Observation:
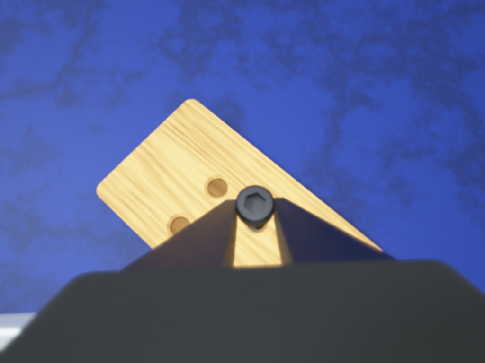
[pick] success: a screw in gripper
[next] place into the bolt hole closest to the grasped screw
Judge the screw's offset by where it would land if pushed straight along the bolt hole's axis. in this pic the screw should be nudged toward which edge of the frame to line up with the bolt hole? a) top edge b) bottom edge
a
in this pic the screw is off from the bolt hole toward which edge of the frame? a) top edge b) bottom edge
b
